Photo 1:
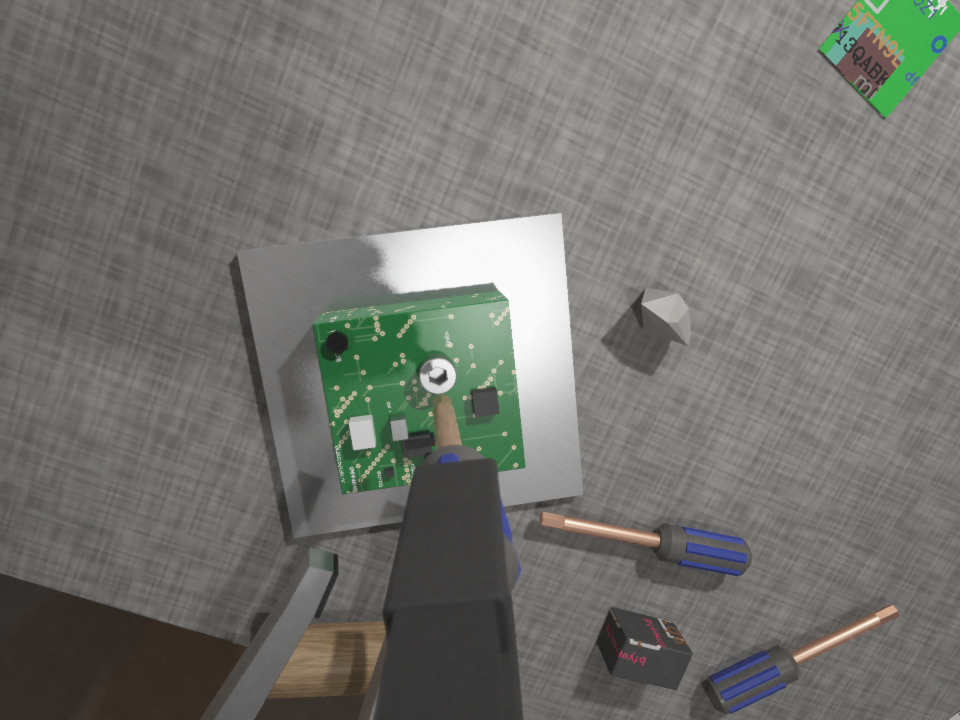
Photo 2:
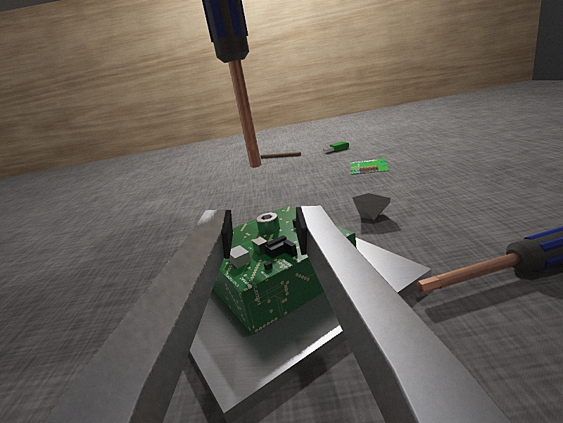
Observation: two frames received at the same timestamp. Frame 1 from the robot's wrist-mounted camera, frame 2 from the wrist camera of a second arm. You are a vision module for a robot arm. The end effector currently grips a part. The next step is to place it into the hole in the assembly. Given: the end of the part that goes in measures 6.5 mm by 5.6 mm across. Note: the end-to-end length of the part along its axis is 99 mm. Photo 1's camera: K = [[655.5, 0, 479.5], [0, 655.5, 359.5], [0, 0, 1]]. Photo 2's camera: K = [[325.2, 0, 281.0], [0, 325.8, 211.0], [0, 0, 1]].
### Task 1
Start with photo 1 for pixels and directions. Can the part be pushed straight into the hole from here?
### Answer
Yes. It's lined up and straight, so guide it straight in.
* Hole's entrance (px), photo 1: [438, 376]
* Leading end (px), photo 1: [441, 403]
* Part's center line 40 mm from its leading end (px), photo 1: [449, 450]
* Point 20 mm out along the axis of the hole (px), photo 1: [440, 392]
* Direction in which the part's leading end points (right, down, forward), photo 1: [-0.10, -0.23, 0.97]
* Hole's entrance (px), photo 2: [266, 217]
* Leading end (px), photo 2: [256, 166]
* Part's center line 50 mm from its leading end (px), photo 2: [236, 71]
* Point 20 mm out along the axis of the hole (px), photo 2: [260, 185]
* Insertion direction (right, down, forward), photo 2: [0.17, 0.91, 0.38]
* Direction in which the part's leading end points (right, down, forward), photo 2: [0.17, 0.91, 0.38]
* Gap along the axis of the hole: 32 mm
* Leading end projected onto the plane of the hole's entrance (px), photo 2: [266, 217]
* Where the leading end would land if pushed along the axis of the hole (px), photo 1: [437, 376]

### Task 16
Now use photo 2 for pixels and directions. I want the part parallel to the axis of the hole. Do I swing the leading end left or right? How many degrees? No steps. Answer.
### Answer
0°
